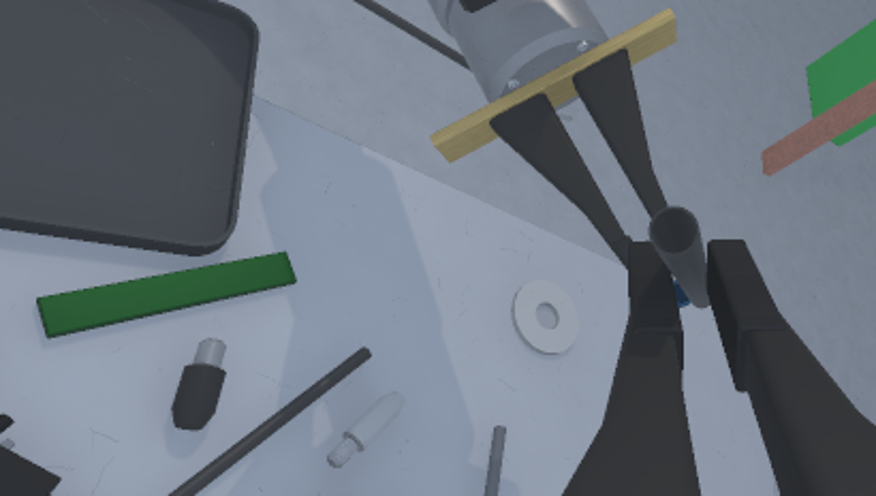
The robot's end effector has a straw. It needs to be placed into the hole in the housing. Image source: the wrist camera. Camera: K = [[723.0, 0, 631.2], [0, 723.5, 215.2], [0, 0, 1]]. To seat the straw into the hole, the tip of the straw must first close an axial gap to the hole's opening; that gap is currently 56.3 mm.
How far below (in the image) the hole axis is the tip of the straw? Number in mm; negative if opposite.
3.3

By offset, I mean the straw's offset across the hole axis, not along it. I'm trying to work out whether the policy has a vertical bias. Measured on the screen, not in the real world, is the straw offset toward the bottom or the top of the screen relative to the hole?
Bottom

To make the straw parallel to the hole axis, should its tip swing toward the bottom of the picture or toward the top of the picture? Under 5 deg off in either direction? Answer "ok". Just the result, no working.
ok

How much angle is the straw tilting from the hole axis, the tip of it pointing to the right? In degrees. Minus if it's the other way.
7

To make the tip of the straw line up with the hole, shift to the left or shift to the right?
Left

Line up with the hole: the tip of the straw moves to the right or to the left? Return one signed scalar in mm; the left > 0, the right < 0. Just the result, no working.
2.9

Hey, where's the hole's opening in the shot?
(681, 292)

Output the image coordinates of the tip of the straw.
(701, 296)

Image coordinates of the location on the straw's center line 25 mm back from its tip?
(698, 289)

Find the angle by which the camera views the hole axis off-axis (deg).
4

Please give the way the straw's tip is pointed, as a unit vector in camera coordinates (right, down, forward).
[0.13, 0.19, 0.97]

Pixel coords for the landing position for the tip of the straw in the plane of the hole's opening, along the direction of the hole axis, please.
(689, 301)
